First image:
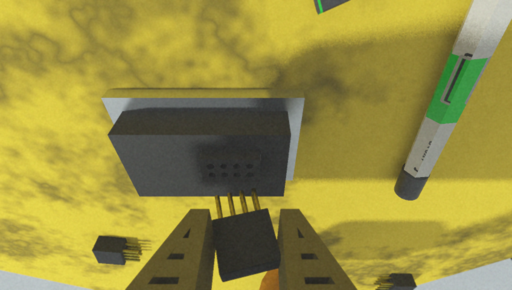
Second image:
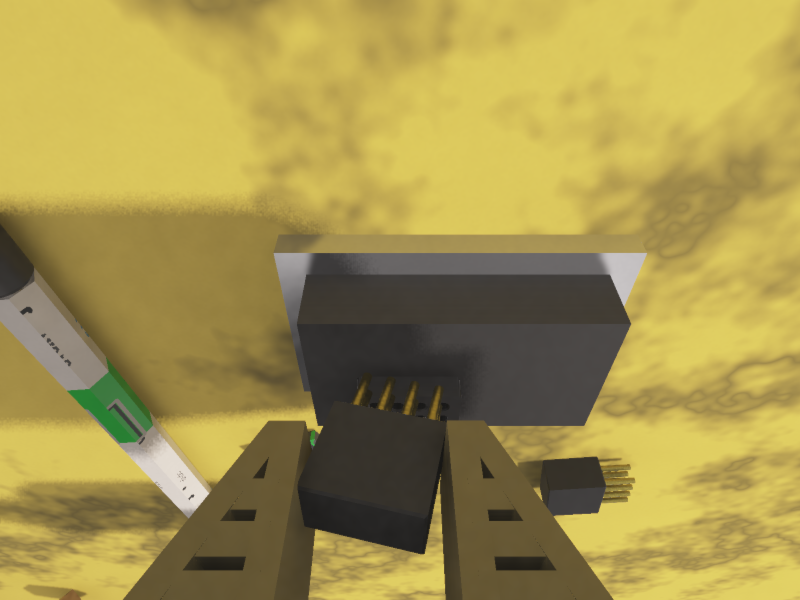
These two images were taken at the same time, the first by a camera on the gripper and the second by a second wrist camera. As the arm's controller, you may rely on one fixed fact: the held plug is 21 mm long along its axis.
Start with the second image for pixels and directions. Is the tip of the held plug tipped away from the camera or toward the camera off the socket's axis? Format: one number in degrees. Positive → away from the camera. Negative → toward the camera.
+9

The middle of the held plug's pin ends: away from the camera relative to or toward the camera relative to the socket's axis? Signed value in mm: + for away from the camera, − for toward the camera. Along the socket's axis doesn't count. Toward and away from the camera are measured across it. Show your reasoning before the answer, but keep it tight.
The second image: tip at [402, 390], socket at [408, 413]
The first image: tip at [235, 195], socket at [230, 171]
Let g be the gap along the axis, d the offset away from the second image's camera, and s the offset to the right in the second image
s ≈ -0.9 mm
In the second image it looks -3.2 mm out along the axis: 0.84 g + 0.55 d = -3.2
In the first image it looks 6.9 mm out along the axis: 0.75 g - 0.65 d + 0.1 s = 6.9
Solving: g = 1.8 mm, d = -8.6 mm
Final answer: -8.6

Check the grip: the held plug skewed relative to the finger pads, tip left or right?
Right

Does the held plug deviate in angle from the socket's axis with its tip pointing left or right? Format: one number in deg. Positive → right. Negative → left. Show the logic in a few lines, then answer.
Tip at [402, 390]
20 mm back along its center line: [363, 514]
If it were straight, that would be at [403, 531]
The difference has a component of 39.2 px left
At about 8.59 px/mm, that's 39.2 / 8.59 = 4.6 mm
Its rear end leans asin(4.6 / 20) = 13° that way, so its tip points right
Final answer: +13
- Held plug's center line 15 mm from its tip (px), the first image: [246, 246]
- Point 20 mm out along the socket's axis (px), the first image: [224, 240]
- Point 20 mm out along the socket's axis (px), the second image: [410, 543]
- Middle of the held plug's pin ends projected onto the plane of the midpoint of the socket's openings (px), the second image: [402, 380]
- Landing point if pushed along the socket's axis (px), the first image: [236, 190]

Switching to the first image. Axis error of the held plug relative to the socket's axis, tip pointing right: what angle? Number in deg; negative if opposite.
-14

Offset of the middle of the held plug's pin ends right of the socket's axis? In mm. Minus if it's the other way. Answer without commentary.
+2.0
